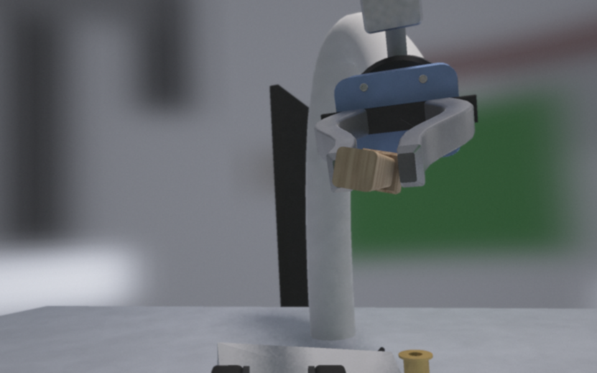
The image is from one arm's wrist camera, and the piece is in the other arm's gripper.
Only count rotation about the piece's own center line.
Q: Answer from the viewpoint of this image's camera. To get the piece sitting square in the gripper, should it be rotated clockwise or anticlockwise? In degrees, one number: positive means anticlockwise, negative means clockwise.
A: 14
